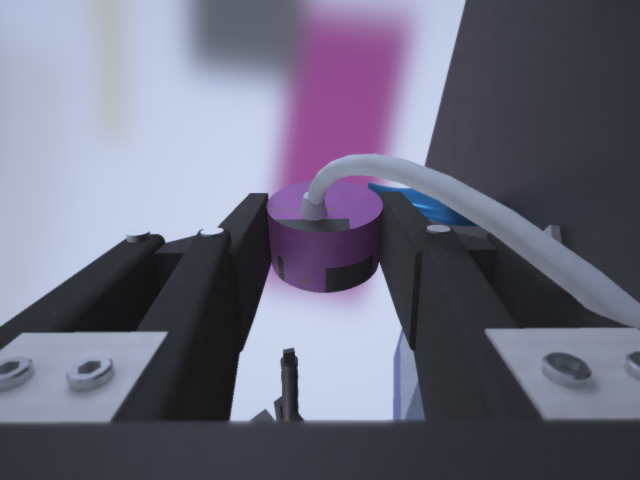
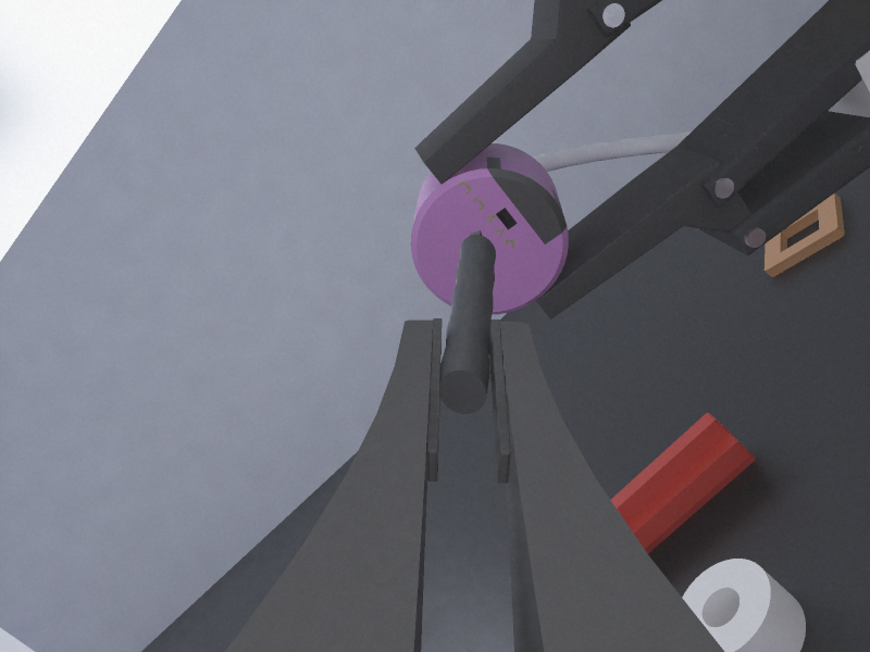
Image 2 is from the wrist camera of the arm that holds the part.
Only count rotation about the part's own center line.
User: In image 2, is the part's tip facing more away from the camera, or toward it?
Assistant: Away

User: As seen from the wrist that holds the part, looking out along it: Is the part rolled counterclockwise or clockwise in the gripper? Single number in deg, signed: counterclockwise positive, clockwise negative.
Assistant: +23.0

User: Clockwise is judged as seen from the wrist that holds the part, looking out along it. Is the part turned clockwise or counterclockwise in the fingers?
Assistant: Counterclockwise
